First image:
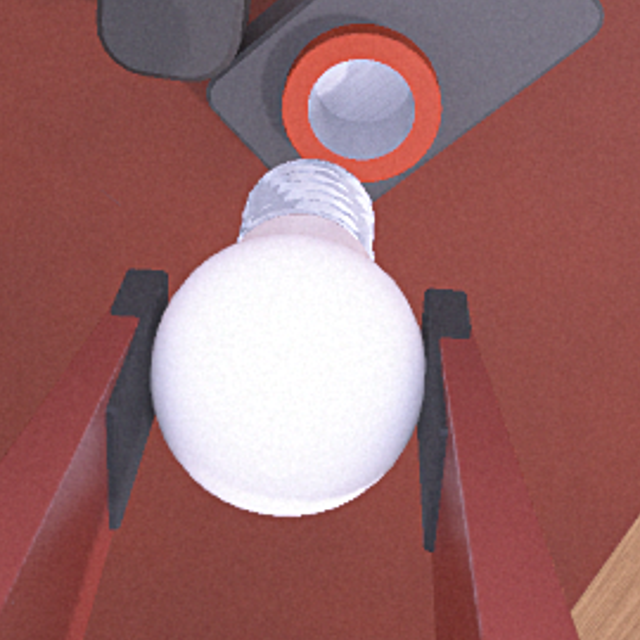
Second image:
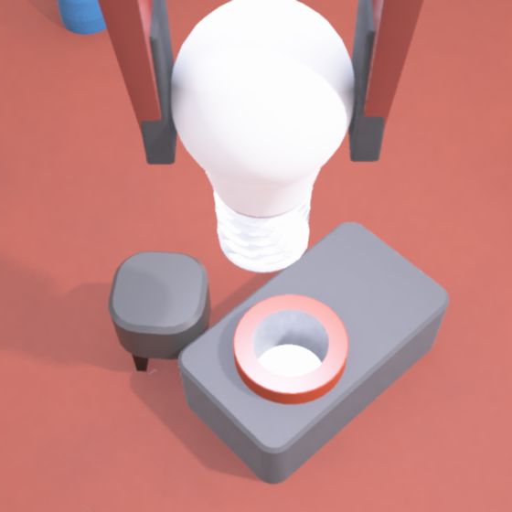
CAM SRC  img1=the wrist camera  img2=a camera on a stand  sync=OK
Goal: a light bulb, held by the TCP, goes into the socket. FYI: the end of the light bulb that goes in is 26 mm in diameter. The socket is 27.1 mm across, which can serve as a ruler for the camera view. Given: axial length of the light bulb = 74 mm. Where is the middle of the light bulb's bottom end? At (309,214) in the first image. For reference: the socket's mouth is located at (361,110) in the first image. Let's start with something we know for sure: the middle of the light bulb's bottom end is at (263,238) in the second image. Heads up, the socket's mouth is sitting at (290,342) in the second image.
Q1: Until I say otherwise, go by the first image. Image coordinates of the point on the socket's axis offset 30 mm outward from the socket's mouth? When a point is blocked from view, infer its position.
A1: (359,157)
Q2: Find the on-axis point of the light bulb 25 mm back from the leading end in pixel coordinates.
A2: (301,277)
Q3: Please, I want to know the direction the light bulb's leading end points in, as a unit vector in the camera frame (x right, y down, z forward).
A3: [0.03, -0.36, 0.93]
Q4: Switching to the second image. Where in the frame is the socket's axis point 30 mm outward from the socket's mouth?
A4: (293,295)
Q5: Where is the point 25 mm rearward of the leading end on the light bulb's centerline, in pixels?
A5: (262,179)
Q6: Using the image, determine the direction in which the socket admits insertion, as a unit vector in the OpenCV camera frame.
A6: [0.06, 0.49, 0.87]
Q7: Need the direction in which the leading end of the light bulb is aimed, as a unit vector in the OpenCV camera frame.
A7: [0.06, 0.49, 0.87]
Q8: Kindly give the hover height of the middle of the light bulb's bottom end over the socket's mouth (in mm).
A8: 59.7
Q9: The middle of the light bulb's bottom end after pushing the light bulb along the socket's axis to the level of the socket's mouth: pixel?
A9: (263,342)
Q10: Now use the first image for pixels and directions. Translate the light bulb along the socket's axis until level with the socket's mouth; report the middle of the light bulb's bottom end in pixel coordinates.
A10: (324,108)
